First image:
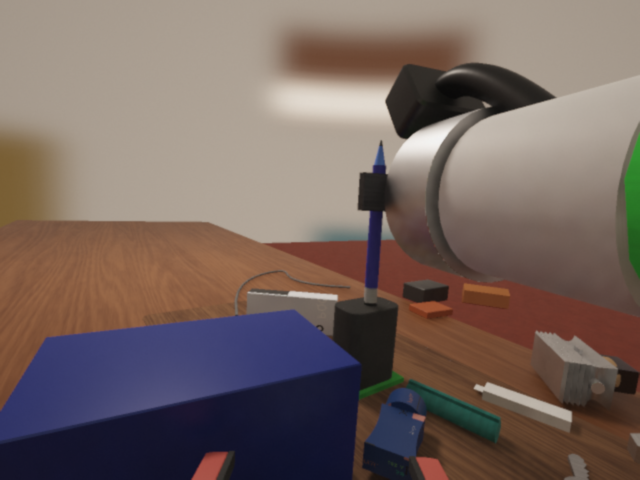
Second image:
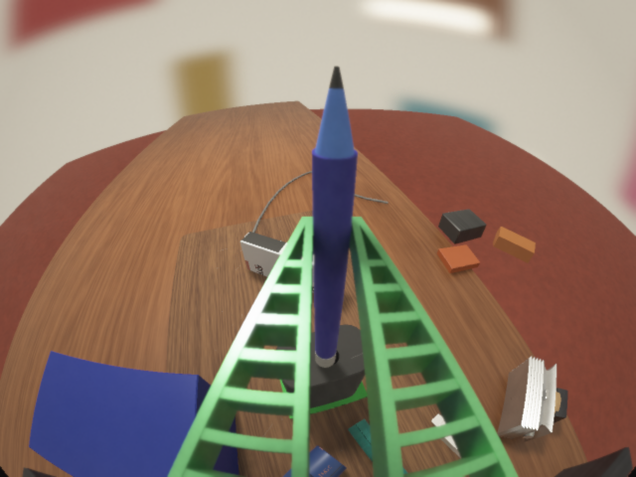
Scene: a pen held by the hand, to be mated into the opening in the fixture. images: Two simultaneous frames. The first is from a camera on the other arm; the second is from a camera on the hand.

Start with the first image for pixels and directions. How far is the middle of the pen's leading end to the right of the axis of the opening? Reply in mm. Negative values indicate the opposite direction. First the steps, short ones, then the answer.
Leading end at (370, 302), opening at (370, 304)
Gap along the axis ≈ 2.5 mm
Pushed straight in, it lands at (369, 305)
Its miss has a component of 0.7 px to the left
Scale that way ≈ 1.37 px/mm
Offset = 0.7 / 1.37 = 0.5 mm
Answer: -0.5
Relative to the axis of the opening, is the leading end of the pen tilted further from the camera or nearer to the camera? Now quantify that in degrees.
nearer, 1°
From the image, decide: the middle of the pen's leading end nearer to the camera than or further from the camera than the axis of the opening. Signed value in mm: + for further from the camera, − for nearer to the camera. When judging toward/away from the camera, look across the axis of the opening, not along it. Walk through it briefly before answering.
The first image: leading end at (370, 302), opening at (370, 304)
The second image: leading end at (325, 359), opening at (329, 356)
Let g be the gap along the axis, d the offset away from the first image's camera, and s the offset to the right in the first image
s ≈ -0.5 mm
In the first image it looks 1.3 mm out along the axis: 0.95 g + 0.3 d = 1.3
In the second image it looks -1.9 mm out along the axis: 0.39 g + 0.86 d - 0.34 s = -1.9
Solving: g = 2.5 mm, d = -3.5 mm
Answer: -3.5
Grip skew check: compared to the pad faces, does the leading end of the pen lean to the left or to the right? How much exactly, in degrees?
0°
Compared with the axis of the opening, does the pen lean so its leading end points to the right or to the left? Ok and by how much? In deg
right, 1°
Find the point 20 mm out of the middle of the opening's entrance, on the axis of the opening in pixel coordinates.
(372, 278)
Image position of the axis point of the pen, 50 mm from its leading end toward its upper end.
(374, 234)
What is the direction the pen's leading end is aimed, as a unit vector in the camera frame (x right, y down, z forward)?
[-0.05, 0.99, 0.11]
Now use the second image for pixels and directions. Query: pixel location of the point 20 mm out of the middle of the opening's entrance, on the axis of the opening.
(331, 339)
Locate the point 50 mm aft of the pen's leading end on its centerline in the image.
(328, 300)
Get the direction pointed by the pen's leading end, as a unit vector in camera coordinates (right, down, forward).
[0.00, 0.80, 0.60]
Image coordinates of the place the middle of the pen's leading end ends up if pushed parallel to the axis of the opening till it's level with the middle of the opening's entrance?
(325, 361)
